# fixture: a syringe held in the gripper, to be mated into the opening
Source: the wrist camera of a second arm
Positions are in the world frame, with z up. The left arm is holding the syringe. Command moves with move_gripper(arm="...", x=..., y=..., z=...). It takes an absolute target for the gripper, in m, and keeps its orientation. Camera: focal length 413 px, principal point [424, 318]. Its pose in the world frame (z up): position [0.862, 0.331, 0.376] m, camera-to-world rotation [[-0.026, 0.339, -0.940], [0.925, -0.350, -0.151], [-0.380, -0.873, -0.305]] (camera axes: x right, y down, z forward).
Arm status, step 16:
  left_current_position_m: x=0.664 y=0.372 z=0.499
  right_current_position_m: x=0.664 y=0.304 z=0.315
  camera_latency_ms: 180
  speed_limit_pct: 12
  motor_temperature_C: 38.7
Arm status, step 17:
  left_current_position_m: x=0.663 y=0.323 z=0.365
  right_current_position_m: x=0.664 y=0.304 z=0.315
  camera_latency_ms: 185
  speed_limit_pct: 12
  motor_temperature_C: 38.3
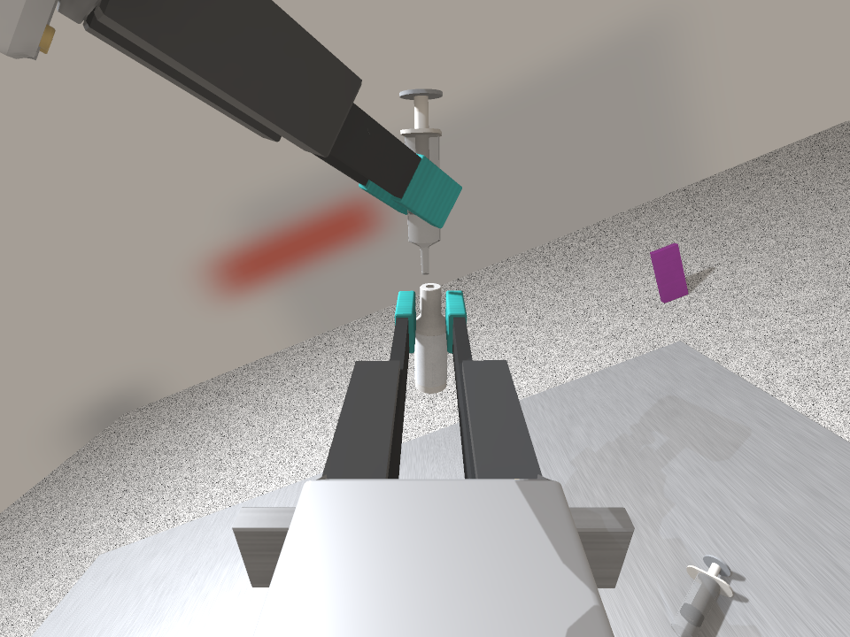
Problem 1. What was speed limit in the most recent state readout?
12%

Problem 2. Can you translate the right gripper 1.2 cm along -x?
move_gripper(arm="right", x=0.652, y=0.304, z=0.315)

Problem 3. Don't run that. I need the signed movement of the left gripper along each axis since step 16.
x=-0.001 y=-0.049 z=-0.134
